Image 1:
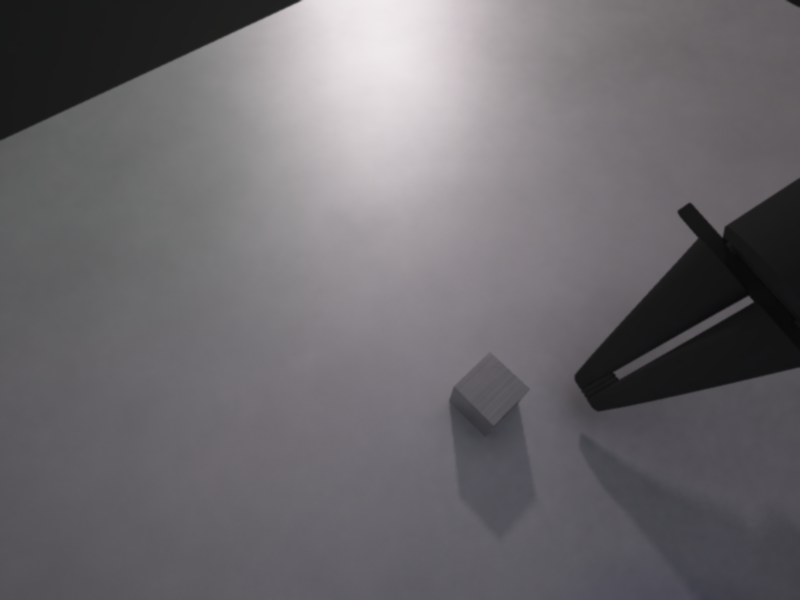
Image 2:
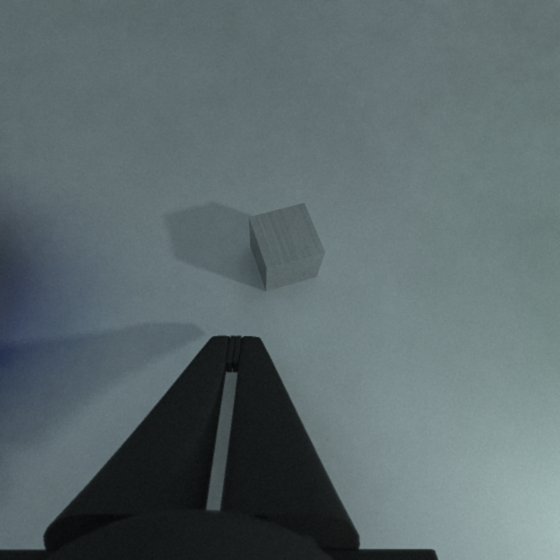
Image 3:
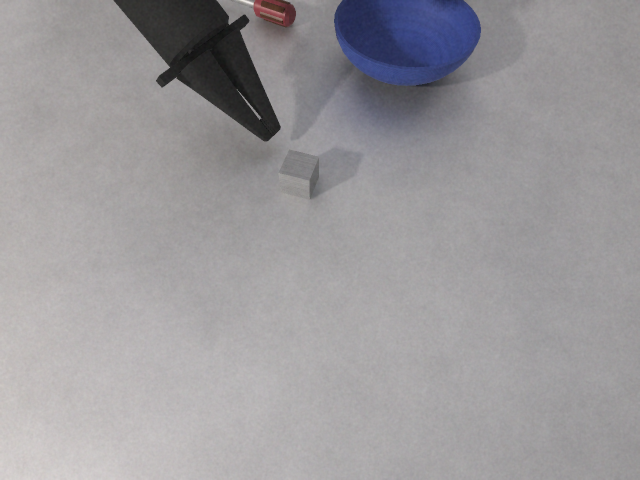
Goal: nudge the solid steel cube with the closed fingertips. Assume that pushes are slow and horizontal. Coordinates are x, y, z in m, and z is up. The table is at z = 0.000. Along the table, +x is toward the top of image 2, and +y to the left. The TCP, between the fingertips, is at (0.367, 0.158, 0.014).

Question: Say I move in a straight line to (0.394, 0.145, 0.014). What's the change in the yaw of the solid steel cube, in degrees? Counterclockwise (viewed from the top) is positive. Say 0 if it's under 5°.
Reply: 0
